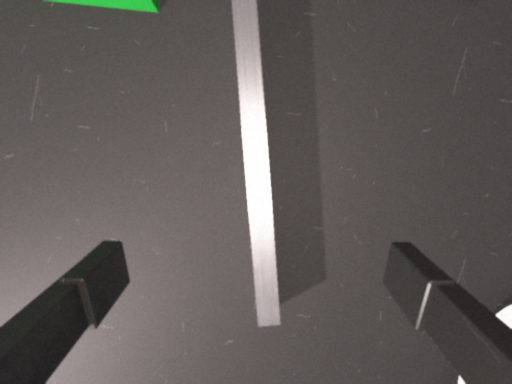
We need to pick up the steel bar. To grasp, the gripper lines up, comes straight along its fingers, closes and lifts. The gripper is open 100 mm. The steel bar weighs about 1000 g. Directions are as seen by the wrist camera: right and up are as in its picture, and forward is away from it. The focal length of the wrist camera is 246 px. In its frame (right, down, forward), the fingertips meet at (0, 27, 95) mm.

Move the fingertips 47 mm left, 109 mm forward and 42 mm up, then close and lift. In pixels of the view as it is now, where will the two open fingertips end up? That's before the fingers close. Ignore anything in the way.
(138, 173) and (259, 174)

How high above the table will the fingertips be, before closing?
17 mm

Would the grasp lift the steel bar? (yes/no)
no

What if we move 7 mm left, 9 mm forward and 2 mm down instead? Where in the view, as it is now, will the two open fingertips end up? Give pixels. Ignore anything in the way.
(121, 260) and (358, 261)

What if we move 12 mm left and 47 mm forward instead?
(148, 238) and (322, 239)

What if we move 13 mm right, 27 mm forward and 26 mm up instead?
(181, 194) and (382, 194)

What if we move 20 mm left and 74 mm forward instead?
(154, 231) and (300, 232)
